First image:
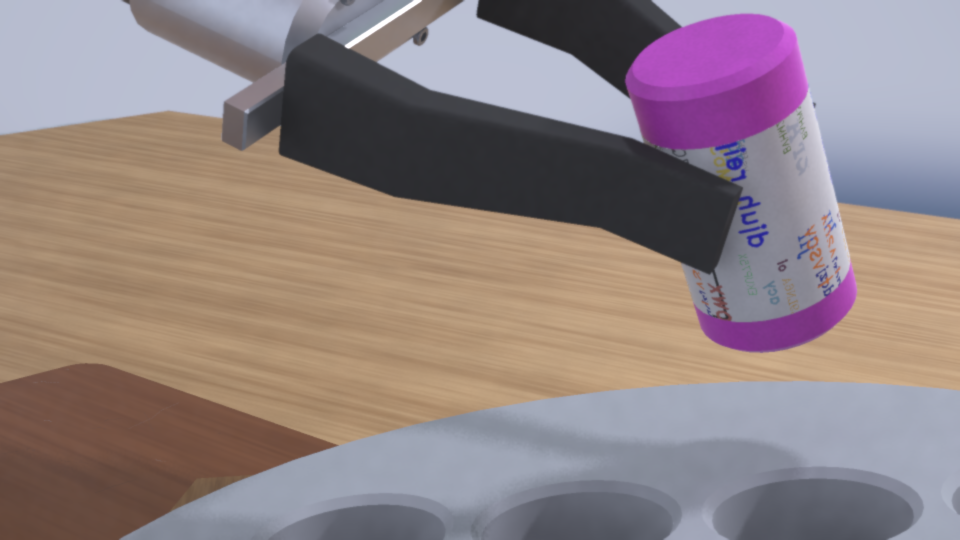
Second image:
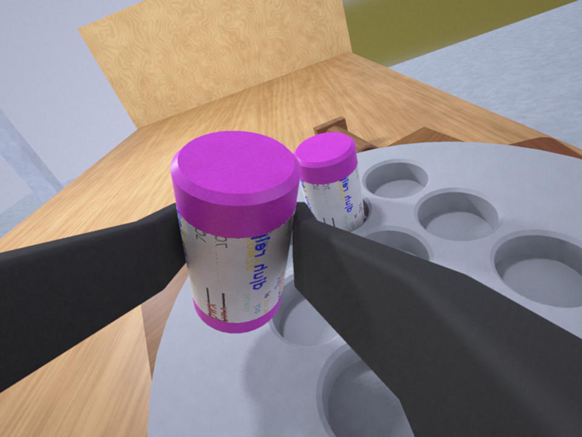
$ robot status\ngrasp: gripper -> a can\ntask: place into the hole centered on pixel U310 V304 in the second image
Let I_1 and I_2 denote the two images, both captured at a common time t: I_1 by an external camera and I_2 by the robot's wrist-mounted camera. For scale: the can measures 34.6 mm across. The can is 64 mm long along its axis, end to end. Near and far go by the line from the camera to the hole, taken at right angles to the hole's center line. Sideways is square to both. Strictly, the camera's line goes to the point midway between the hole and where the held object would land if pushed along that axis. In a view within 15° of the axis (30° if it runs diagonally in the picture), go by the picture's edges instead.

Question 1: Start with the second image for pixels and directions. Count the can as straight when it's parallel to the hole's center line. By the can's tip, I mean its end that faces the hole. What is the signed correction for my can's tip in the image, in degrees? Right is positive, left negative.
18°
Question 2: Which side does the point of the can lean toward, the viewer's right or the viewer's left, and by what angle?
The viewer's left, 18°
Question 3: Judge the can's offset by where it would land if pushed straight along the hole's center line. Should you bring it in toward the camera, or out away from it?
Out away from it
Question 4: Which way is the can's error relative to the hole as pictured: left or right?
Left
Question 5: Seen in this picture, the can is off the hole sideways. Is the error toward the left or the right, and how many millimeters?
Toward the left, 27 mm
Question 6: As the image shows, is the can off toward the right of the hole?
No
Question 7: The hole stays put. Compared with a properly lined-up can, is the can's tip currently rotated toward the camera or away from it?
The tip is rotated 9° away from the camera.
